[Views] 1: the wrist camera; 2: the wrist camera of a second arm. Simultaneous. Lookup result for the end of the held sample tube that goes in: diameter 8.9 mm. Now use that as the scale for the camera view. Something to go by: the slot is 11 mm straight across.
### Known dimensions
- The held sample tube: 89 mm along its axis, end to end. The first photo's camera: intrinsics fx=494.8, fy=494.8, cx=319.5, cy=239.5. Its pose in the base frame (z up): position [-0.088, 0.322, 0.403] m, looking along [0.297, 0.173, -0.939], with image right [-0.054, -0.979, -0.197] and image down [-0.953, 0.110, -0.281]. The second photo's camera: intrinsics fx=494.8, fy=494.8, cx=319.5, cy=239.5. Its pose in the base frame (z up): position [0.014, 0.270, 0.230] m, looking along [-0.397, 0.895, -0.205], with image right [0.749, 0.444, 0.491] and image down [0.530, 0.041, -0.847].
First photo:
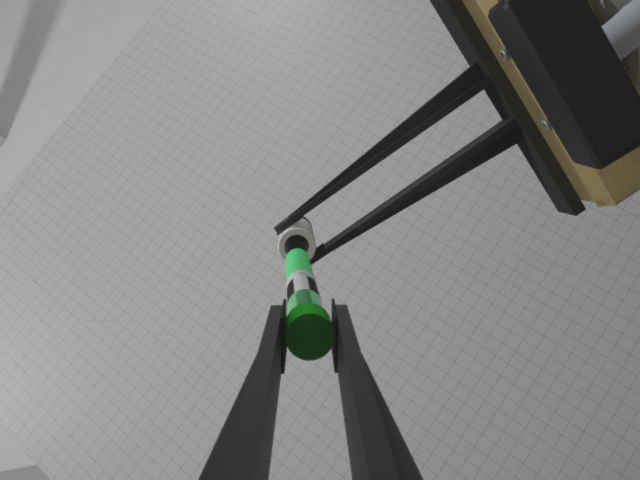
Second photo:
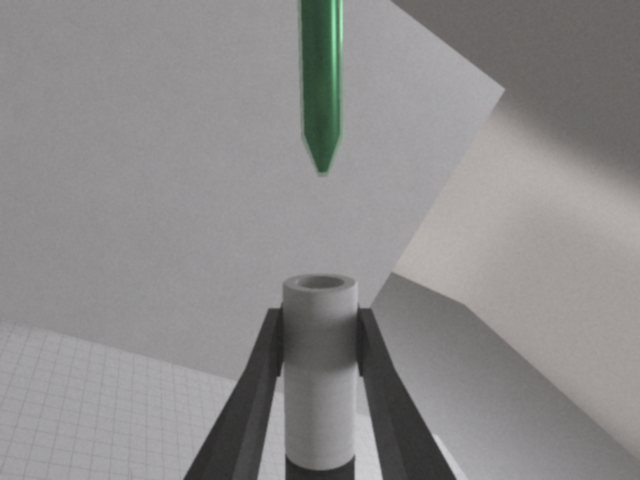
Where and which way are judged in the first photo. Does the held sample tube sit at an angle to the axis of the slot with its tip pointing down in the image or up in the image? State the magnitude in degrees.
0 degrees

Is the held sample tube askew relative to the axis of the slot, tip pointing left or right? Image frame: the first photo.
left

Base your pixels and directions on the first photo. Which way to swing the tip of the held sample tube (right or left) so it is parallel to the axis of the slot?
right

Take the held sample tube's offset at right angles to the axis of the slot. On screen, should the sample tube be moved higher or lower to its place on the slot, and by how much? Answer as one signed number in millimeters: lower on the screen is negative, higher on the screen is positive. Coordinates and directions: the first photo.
-0.7 mm

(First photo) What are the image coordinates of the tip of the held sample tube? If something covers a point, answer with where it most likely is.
(296, 255)

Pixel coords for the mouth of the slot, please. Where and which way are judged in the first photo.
(296, 246)

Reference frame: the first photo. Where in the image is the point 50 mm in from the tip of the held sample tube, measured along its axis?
(302, 289)

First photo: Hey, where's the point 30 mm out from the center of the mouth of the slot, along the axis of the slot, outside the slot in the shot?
(297, 261)

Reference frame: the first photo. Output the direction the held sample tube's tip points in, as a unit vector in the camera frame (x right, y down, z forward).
[-0.08, -0.17, 0.98]

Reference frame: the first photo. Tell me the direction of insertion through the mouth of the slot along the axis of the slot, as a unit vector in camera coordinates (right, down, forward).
[-0.05, -0.17, 0.99]

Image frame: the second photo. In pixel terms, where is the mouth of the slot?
(319, 282)

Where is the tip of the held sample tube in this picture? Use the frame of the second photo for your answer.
(322, 176)

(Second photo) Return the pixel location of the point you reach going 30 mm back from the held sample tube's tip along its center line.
(320, 27)

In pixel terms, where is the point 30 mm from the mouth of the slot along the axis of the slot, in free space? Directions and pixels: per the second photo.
(319, 145)

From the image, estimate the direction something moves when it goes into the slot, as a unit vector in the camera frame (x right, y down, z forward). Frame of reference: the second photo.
[0.00, 0.98, 0.18]

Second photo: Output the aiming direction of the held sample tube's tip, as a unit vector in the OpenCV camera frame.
[0.02, 0.98, 0.20]

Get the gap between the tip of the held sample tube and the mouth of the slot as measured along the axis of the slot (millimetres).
23.5 mm

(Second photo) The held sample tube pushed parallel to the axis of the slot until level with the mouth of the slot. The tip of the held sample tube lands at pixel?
(322, 282)

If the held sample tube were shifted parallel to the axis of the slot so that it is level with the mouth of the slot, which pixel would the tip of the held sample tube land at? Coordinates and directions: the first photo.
(296, 245)

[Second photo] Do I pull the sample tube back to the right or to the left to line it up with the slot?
left
